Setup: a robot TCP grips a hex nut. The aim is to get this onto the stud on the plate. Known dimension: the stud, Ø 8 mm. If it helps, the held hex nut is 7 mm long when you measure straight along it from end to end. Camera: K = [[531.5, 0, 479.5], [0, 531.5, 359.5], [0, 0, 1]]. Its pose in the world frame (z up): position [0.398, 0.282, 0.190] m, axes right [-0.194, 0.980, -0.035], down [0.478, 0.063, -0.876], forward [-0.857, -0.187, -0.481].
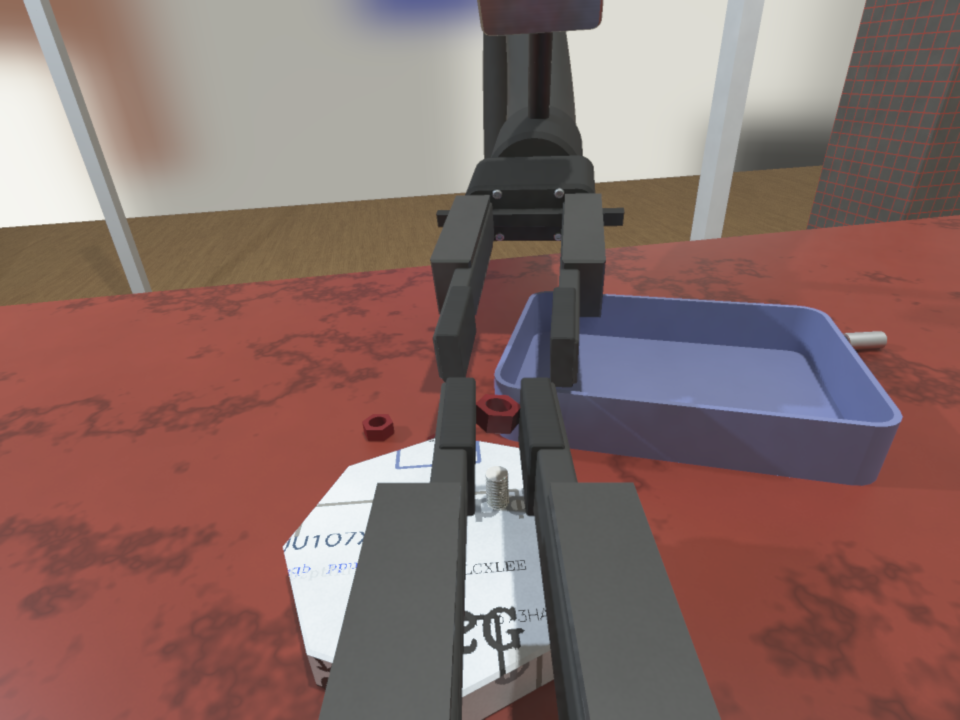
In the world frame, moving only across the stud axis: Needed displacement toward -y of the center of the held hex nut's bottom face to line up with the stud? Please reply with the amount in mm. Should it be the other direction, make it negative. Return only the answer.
+0.1

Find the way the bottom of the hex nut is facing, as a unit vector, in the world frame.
[0.08, -0.13, -0.99]

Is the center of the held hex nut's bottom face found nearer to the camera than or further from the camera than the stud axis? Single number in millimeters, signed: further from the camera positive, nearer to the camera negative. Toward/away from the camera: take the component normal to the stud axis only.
0.0

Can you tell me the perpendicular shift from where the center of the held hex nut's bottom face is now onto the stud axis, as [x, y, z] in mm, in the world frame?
[0.0, -0.1, 0.0]

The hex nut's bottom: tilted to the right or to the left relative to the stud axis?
left

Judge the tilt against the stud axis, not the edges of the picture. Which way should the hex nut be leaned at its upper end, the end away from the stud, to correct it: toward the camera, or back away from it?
Toward the camera

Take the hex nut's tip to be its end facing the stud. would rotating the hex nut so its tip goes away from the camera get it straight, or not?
yes

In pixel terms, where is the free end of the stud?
(496, 472)

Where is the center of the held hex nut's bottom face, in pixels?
(496, 423)

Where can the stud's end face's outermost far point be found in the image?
(496, 465)

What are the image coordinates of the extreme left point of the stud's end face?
(485, 473)

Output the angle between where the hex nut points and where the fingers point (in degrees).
93

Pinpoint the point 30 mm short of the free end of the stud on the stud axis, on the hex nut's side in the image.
(495, 398)

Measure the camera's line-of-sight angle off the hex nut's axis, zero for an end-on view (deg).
58

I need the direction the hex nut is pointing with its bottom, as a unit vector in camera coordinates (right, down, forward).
[-0.11, 0.90, 0.43]

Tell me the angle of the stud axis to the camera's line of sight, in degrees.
49

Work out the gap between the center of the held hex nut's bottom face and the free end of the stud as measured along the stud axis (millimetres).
20.5

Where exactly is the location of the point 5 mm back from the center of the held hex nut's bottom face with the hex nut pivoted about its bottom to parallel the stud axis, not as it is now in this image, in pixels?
(495, 410)
